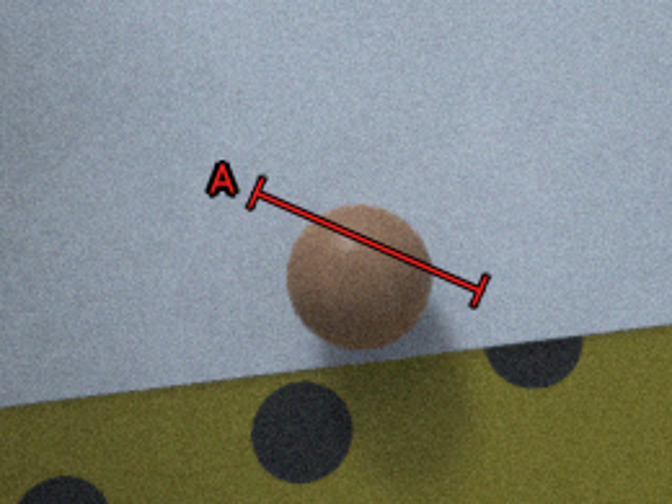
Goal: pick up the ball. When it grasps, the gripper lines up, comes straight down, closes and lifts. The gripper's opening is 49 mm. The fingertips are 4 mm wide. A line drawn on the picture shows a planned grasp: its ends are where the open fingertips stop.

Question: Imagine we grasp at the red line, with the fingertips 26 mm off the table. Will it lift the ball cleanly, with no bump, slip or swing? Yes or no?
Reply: No
